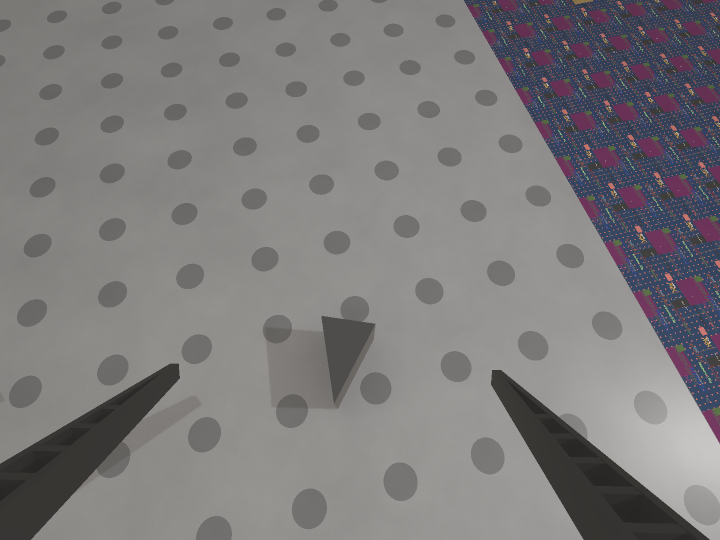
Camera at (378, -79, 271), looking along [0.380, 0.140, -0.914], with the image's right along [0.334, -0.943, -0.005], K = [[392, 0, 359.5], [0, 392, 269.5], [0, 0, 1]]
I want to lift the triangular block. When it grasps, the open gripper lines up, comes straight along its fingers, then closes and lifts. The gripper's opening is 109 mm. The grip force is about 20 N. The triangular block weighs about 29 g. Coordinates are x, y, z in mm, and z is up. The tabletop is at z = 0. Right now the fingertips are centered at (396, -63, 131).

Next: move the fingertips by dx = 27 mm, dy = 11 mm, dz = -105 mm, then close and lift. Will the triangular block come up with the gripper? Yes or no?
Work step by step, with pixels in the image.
Open fingertips: (258, 352) and (432, 355)
Their height above the table: 26 mm
Way in: clear.
The fingers overlap it by 17 mm from their tips.
Width at the pads: 22 mm
Once gripped, the pads press on it about 20° from head-on.
Weight: about 29 g
Center of mass: (345, 352)
The pads can hold that.
Answer: Yes
